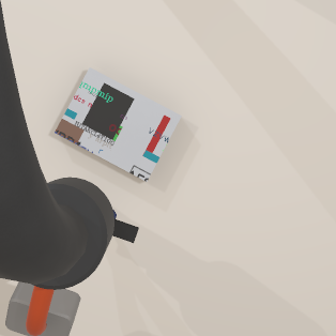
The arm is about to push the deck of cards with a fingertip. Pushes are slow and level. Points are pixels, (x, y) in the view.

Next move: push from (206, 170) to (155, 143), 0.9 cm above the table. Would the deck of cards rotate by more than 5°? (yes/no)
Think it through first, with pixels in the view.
In the view, it goes mostly left.
The center of mass is at (118, 124).
The push's line passes through the center of mass.
Pushing left, through the center of mass, slides it with almost no turn.
Answer: no
